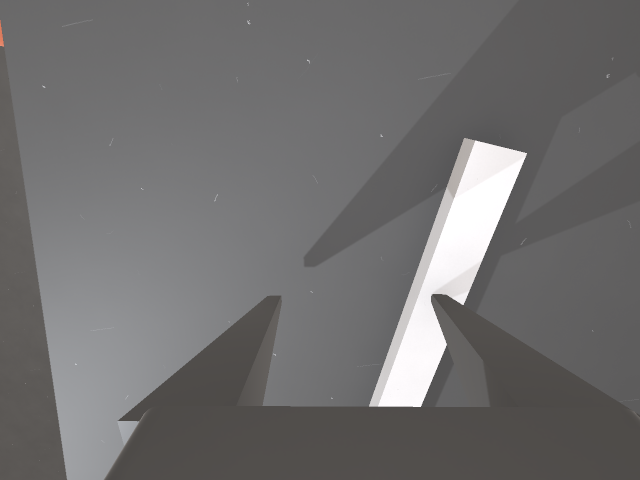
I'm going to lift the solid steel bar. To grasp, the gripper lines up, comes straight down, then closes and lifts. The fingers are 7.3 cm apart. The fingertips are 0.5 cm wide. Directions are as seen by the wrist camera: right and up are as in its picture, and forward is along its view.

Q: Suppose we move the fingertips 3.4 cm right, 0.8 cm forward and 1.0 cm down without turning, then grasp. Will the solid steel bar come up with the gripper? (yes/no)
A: yes

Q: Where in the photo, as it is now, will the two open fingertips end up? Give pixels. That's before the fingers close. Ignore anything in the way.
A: (349, 315) and (493, 315)

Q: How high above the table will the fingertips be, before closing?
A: 0.9 cm
